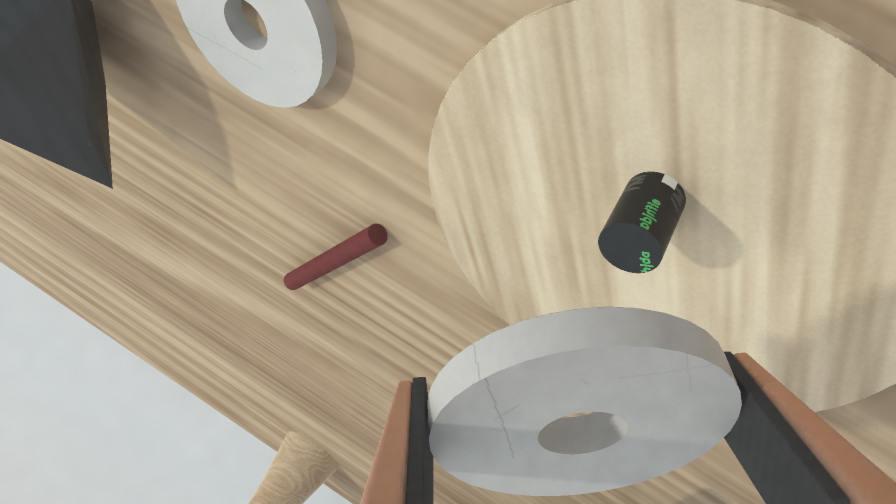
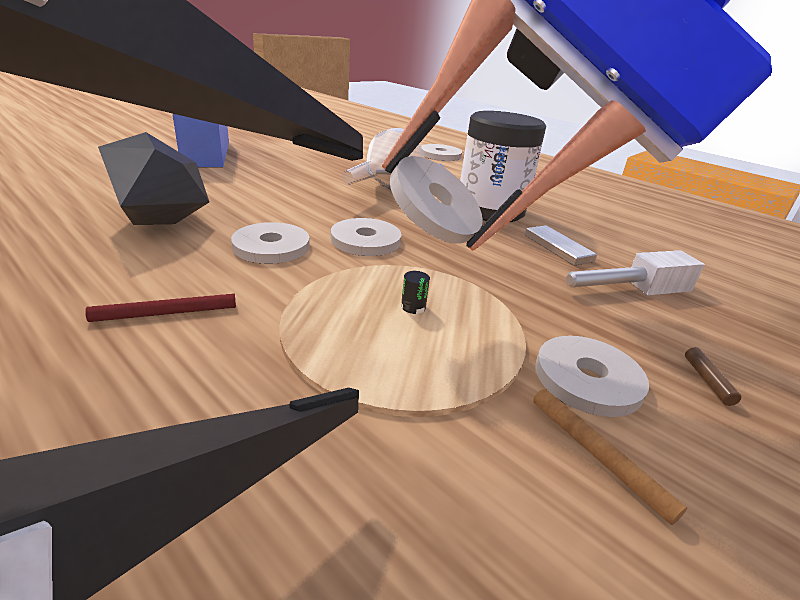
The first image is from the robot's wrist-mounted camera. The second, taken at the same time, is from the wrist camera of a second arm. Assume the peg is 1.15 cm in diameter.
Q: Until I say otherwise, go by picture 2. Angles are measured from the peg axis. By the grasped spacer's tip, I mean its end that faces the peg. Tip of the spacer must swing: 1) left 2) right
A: 2
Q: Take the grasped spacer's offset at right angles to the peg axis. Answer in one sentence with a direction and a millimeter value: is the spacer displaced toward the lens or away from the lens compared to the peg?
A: It is displaced 1 mm away from the lens.
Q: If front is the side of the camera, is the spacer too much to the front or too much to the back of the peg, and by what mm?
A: Too much to the back, 1 mm.
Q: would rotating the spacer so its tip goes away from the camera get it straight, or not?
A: no
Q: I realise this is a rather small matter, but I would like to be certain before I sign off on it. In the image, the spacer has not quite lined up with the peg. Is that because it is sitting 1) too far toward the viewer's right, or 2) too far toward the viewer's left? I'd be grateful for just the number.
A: 1
